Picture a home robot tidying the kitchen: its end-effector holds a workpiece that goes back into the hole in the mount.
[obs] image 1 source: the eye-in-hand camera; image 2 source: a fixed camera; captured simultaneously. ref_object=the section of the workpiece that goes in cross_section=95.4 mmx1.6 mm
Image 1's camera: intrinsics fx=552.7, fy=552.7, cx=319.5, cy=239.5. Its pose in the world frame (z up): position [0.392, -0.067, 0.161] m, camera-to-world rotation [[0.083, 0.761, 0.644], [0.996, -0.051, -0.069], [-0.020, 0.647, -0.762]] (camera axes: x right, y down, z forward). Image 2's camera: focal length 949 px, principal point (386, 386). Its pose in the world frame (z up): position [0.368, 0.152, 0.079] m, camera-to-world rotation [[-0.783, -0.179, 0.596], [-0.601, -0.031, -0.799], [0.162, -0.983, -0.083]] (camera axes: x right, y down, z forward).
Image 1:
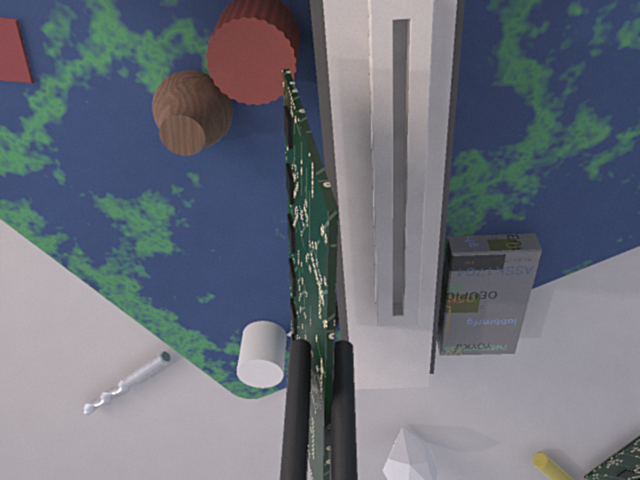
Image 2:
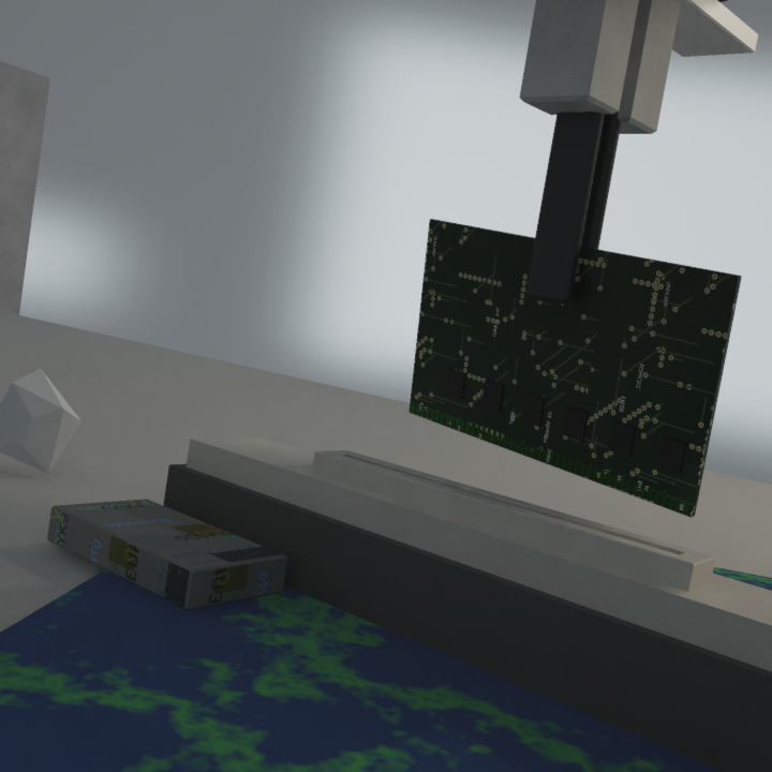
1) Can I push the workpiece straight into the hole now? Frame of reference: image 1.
No. Swing the workpiece's rear end 11 degrees to the left and 4 degrees away from the viewer, pivoting on its leading end. Roll it 5 degrees anticlockwise, as seen from its rear end. Move the workpiece 30 mm to the right and 7 mm toward the viewer. Then push it straight in.
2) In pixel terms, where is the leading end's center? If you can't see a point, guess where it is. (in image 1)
(290, 238)
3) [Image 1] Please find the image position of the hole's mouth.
(399, 198)
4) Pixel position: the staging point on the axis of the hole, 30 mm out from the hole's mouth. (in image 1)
(411, 273)
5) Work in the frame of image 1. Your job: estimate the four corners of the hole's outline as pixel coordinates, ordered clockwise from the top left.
(393, 22), (410, 21), (403, 315), (392, 315)
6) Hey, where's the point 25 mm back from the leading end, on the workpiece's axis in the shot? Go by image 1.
(303, 298)
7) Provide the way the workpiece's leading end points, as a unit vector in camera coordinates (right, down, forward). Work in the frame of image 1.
[-0.16, -0.58, 0.80]
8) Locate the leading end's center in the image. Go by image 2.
(535, 458)
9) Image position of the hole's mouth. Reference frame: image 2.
(492, 497)
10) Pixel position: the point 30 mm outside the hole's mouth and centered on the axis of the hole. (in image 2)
(513, 380)
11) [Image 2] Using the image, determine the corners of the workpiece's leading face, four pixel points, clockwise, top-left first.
(414, 415), (418, 414), (685, 513), (682, 514)
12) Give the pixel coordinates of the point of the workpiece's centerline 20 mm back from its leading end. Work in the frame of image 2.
(545, 390)
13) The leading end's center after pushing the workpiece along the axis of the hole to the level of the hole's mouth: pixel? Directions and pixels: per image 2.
(530, 485)
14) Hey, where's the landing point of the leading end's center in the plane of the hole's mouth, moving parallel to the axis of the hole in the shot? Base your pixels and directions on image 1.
(292, 221)
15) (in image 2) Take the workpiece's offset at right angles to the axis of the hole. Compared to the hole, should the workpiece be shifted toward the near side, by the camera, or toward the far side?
Toward the near side, 30 mm.
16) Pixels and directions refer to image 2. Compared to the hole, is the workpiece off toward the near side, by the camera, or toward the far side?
Toward the far side, 30 mm.
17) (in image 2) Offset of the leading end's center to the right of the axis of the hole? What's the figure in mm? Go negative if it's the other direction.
9
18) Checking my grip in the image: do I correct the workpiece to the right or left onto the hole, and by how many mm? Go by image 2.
Left, 9 mm
